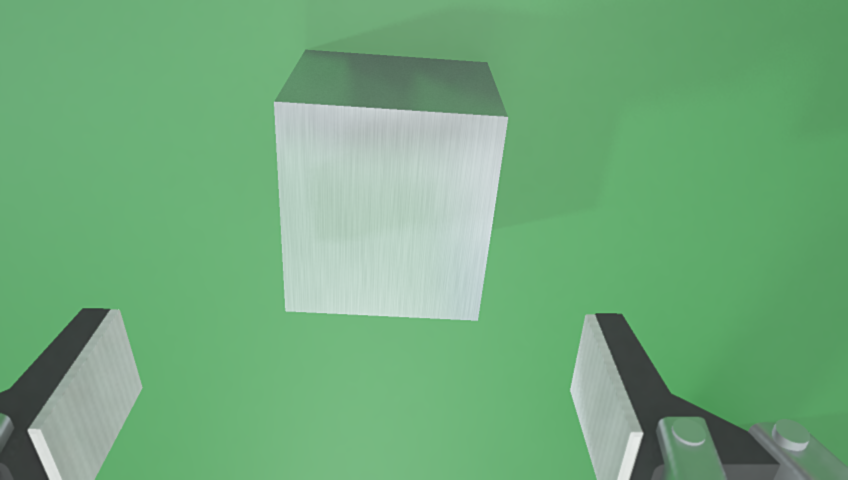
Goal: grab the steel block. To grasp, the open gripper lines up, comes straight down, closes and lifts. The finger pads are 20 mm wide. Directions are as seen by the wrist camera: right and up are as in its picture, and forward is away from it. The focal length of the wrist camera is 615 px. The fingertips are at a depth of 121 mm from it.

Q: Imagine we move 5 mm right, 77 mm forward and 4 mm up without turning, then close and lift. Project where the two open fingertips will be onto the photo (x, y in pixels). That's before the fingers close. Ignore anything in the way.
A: (263, 292) and (534, 295)

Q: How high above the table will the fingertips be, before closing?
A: 18 mm

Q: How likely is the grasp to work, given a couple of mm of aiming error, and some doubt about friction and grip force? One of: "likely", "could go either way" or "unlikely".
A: unlikely

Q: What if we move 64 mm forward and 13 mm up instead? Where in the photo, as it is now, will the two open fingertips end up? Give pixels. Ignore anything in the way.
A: (233, 269) and (524, 272)

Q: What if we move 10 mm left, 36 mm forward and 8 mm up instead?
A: (162, 290) and (504, 294)

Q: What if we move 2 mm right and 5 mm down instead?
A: (141, 377) and (585, 380)

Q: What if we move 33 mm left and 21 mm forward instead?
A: (32, 332) and (412, 336)

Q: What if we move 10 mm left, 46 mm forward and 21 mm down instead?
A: (176, 398) and (499, 400)

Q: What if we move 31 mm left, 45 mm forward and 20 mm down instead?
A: (95, 395) and (421, 397)

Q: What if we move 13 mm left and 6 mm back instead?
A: (47, 354) and (515, 358)
